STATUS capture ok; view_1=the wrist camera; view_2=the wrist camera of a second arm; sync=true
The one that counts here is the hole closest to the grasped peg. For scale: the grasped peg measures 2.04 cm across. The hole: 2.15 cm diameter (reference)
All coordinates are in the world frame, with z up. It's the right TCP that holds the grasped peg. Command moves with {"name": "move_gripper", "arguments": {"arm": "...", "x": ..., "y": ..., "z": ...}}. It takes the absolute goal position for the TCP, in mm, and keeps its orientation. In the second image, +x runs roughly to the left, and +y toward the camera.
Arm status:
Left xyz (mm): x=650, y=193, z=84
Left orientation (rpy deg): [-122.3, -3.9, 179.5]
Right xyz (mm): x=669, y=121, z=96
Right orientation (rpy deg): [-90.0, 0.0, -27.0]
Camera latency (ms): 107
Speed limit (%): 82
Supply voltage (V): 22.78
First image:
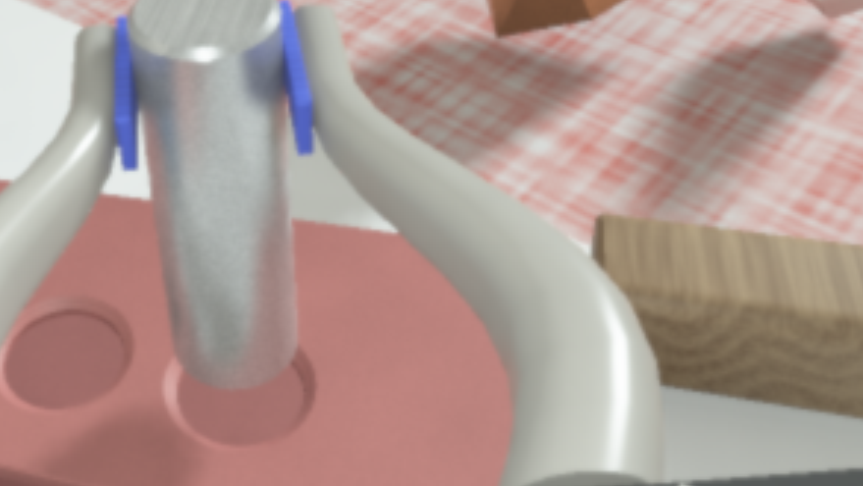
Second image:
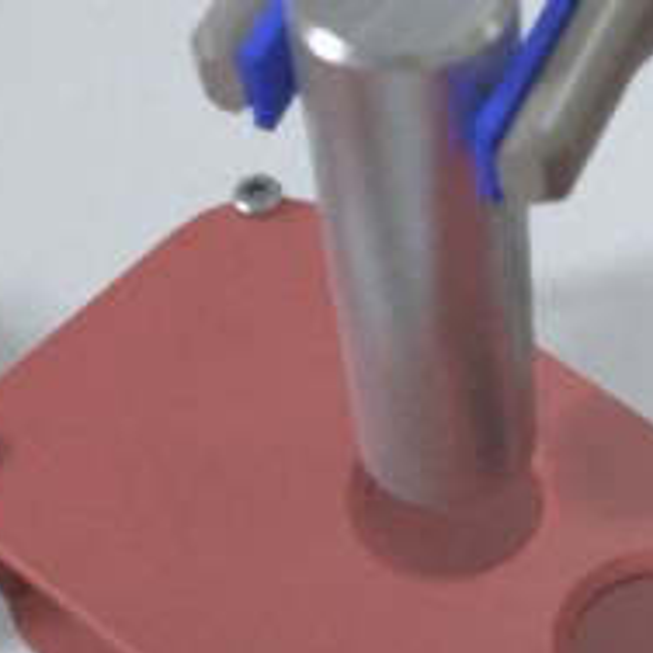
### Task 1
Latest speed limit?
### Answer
82%
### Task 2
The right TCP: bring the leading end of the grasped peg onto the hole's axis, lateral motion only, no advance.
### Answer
{"name": "move_gripper", "arguments": {"arm": "right", "x": 669, "y": 121, "z": 96}}
